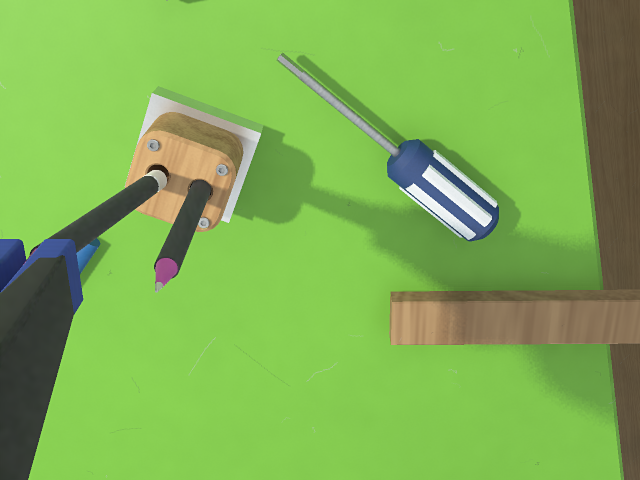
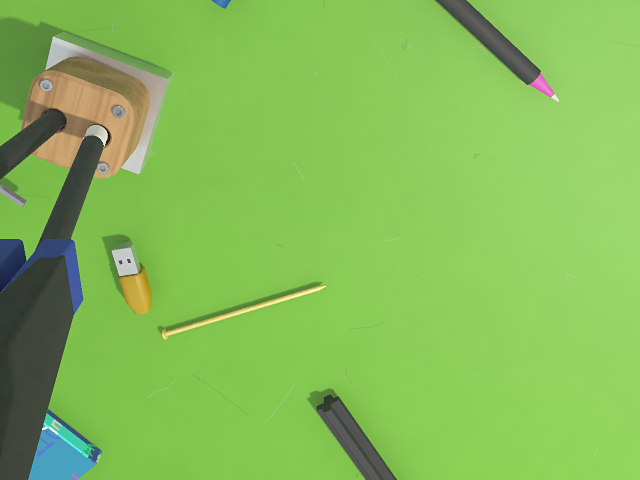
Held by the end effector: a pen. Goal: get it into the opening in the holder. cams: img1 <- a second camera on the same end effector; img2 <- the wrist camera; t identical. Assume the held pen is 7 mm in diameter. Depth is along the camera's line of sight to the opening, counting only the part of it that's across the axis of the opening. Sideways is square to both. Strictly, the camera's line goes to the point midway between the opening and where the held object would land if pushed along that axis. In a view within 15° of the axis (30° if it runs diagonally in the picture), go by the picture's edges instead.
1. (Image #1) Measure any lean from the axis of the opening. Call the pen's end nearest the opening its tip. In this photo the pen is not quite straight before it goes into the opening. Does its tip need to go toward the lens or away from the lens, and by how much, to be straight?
Toward the lens, 2°
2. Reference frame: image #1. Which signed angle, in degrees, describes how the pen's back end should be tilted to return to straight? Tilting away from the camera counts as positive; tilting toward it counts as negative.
+2°
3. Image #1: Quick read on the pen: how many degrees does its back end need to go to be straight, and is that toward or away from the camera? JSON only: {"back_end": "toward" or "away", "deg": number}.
{"back_end": "away", "deg": 2}
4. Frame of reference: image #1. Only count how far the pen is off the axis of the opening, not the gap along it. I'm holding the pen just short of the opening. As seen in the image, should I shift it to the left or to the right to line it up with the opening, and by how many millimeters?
To the left, 1 mm
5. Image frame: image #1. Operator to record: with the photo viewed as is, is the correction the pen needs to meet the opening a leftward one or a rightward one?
Leftward
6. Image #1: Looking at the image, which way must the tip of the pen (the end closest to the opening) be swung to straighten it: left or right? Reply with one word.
left
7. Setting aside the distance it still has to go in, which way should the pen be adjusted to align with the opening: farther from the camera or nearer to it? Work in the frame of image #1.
Nearer
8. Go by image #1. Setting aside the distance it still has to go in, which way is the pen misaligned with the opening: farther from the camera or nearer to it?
Farther
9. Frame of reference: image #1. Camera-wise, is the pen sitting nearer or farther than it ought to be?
farther
